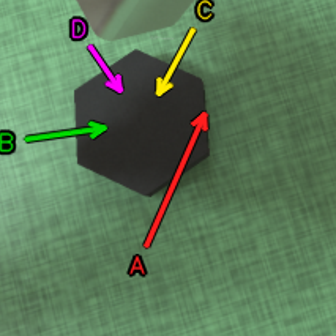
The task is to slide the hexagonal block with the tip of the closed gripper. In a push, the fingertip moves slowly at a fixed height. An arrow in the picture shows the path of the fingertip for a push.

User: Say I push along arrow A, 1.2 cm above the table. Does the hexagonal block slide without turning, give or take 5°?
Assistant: No

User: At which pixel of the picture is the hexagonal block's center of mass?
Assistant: [143, 123]

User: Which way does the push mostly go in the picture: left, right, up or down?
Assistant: up

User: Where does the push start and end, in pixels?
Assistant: From [146, 245] to [204, 114]
